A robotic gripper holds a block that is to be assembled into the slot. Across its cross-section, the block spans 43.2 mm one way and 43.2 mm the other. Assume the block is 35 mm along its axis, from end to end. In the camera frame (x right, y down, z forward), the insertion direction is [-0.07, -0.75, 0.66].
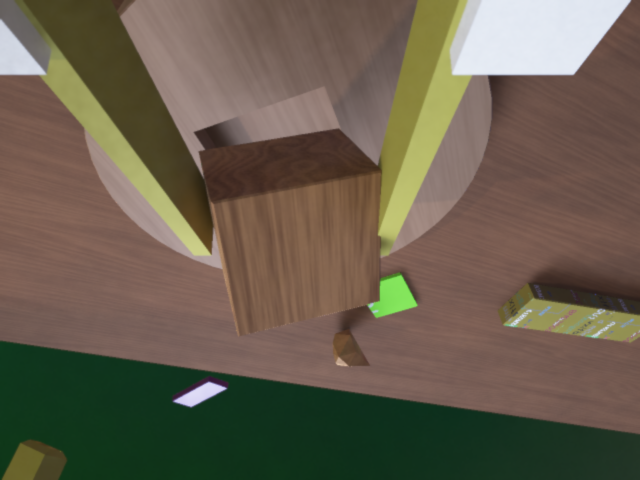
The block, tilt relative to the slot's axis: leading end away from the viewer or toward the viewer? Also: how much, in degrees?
17 degrees away
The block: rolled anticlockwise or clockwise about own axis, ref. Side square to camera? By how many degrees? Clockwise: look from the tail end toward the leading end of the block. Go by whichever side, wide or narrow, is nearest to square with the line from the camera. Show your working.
Across its leading end, its midline runs from [212, 214] to [339, 190]
Square to the camera, that would run from [219, 231] to [335, 173]
So it's rolled about 18° clockwise
So: 18 degrees clockwise
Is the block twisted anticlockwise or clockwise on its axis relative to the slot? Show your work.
Across its leading end, its midline runs from [212, 214] to [339, 190]
Matched to the slot, that would run from [220, 232] to [335, 172]
So it's rolled about 19° clockwise
So: Clockwise
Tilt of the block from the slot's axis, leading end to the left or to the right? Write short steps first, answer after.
Leading end at [277, 202]
30 mm back along its center line: [302, 249]
If it were straight, that would be at [279, 275]
The difference has a component of 22.9 px to the right
At about 3.58 px/mm, that's 22.9 / 3.58 = 6.4 mm
Its tail end leans asin(6.4 / 30) = 12° that way, so its leading end points to the left
So: Left
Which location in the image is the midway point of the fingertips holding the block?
[292, 229]
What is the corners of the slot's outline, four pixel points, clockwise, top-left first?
[193, 132], [324, 86], [362, 187], [252, 220]
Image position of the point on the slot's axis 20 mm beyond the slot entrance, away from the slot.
[285, 200]
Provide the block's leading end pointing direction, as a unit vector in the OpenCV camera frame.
[-0.29, -0.50, 0.81]
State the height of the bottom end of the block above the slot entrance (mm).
20.9
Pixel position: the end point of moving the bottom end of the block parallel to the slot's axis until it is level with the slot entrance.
[276, 160]
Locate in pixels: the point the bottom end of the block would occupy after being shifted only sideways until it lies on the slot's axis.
[285, 202]
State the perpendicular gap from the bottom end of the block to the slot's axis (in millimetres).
2.5
